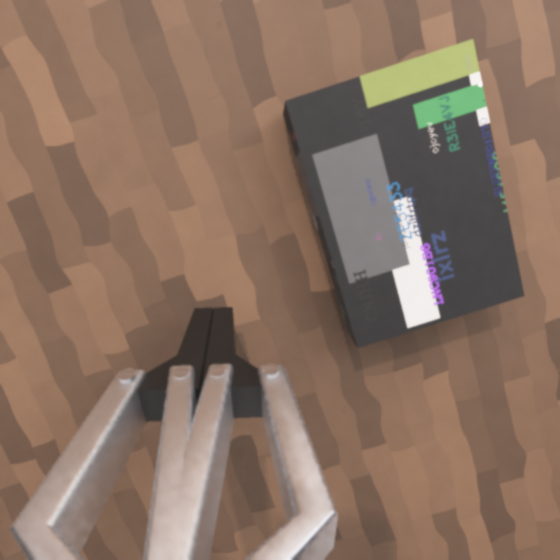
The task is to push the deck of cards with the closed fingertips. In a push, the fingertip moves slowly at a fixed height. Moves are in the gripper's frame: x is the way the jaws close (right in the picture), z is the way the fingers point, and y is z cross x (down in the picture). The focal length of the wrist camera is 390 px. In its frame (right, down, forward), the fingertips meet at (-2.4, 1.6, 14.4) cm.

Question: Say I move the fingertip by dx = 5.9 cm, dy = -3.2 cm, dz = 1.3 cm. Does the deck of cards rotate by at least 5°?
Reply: No.

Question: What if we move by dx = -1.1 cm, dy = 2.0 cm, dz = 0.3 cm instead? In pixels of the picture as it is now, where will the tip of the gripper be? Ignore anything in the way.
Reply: (192, 358)
